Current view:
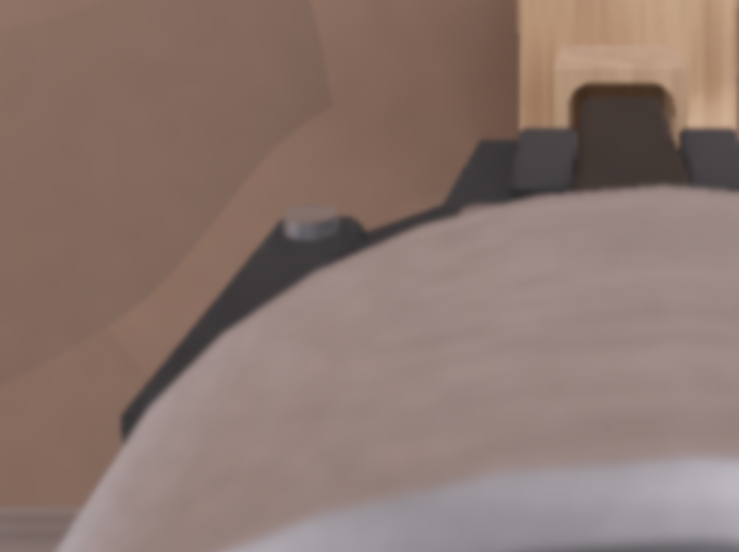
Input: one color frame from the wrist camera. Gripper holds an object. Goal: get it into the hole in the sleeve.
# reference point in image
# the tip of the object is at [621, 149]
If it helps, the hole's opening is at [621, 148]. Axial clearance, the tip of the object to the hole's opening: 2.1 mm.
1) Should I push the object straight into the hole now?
Yes. It's lined up and straight, so guide it straight in.

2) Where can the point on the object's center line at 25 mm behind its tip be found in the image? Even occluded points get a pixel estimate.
[625, 185]

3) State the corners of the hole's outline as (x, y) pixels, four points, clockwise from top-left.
[567, 82], [675, 82], [673, 212], [568, 213]

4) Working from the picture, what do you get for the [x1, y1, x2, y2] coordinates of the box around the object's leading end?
[584, 99, 658, 198]

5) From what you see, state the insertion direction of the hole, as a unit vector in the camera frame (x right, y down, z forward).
[0.00, -0.21, 0.98]

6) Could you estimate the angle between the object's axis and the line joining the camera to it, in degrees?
10 degrees

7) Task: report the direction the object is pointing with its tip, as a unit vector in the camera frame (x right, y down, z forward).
[0.00, -0.21, 0.98]

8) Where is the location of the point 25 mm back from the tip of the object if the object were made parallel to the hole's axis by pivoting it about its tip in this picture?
[625, 185]

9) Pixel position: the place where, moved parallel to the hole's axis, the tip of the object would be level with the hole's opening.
[621, 146]
